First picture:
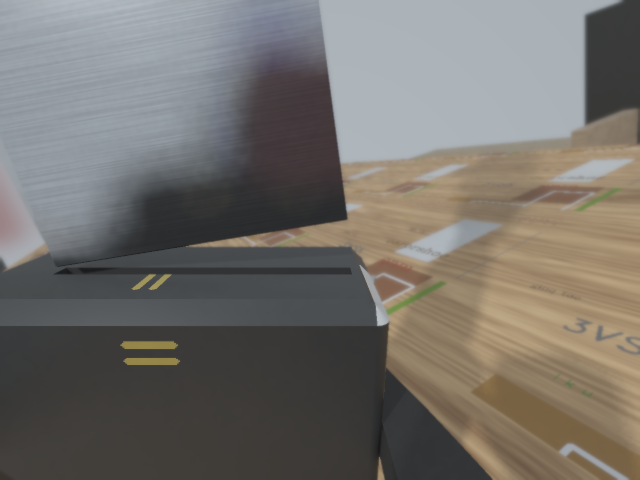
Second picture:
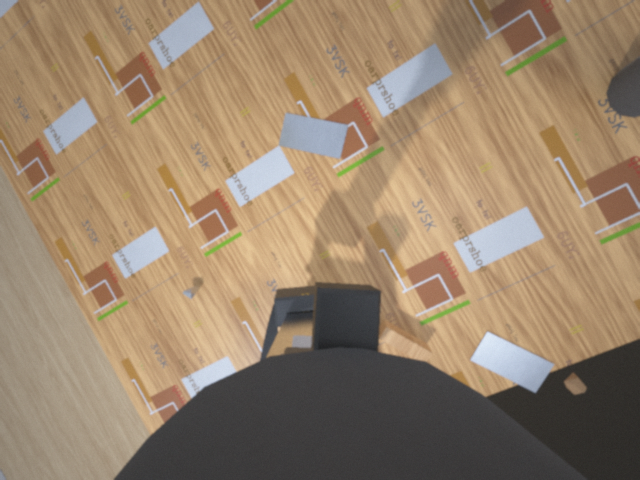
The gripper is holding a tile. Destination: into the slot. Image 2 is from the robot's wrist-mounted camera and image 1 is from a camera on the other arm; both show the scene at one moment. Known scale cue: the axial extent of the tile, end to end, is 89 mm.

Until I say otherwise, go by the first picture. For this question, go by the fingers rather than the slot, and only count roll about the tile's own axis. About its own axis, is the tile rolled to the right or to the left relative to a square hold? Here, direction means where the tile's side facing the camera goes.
Right

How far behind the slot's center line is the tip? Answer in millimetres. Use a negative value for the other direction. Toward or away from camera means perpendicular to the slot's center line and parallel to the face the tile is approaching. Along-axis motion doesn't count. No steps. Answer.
-0.2

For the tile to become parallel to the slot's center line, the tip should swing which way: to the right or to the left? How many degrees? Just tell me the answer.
9° left

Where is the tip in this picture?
[201, 242]

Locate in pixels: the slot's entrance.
[205, 270]

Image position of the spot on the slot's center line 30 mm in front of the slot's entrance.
[185, 58]

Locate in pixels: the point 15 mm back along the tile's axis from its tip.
[173, 141]

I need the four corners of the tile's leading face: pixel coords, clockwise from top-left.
[56, 267], [65, 262], [346, 217], [348, 220]

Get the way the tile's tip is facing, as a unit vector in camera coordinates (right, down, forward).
[0.16, 0.94, 0.31]

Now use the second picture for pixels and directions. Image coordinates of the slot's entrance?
[310, 311]

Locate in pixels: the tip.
[310, 313]

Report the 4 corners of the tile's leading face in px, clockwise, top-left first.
[287, 313], [334, 311], [334, 313], [287, 315]

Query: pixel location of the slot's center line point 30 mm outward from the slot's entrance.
[313, 323]

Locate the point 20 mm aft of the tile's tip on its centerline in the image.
[308, 322]

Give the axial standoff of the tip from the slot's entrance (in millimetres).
4.7

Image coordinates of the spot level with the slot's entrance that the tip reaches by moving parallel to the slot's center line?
[310, 311]

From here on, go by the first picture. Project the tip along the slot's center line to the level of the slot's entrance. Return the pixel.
[204, 271]
